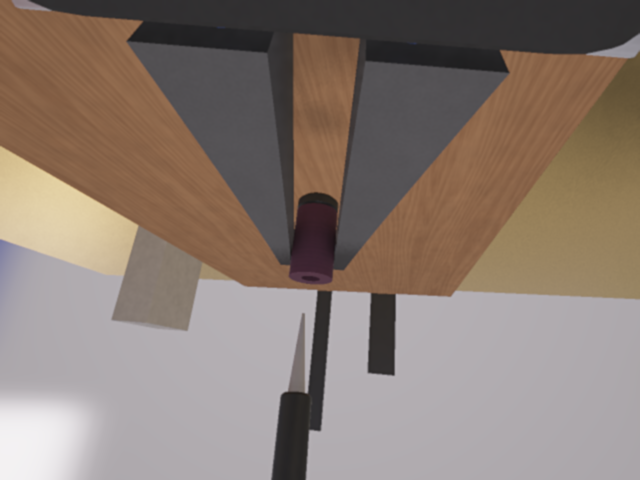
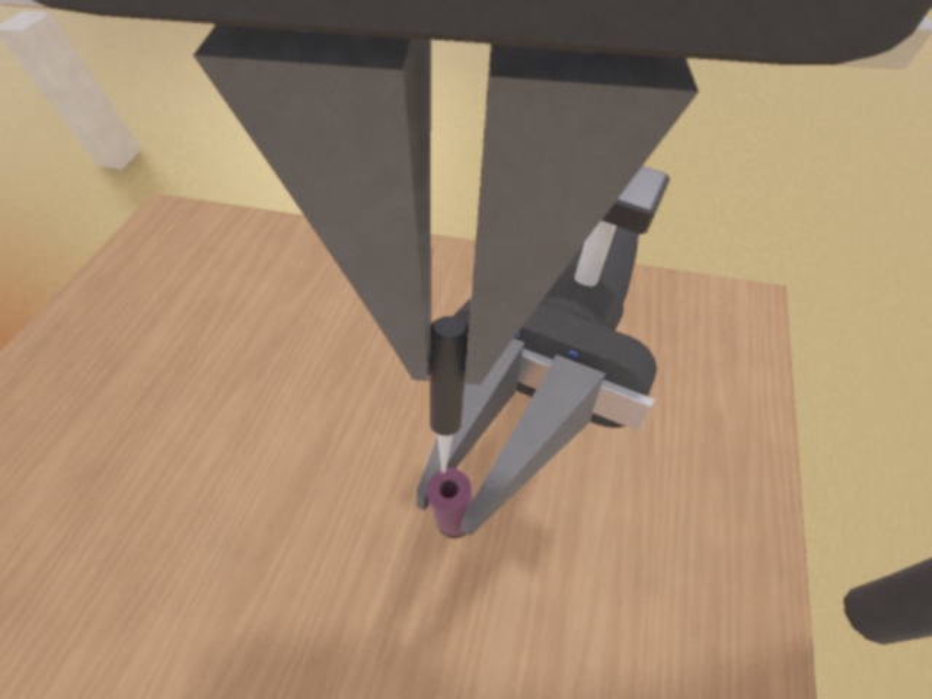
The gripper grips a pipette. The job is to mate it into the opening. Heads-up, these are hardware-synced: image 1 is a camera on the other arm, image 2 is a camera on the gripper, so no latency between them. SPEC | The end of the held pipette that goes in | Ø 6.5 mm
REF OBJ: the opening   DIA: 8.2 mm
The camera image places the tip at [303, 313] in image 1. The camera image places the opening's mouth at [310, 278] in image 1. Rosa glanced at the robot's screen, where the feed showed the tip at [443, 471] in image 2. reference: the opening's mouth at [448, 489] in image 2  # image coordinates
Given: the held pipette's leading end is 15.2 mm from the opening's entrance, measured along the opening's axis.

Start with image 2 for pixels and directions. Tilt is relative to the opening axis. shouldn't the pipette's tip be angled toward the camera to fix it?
no

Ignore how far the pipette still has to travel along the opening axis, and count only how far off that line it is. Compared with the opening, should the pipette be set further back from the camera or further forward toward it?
Further forward
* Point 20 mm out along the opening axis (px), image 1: [305, 326]
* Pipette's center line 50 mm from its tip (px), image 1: [290, 457]
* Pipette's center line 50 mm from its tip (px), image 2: [447, 388]
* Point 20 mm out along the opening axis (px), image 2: [444, 469]
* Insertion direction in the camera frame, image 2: [0.06, 0.60, 0.80]
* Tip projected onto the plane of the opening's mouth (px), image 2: [446, 486]
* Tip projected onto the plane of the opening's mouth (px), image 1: [307, 277]
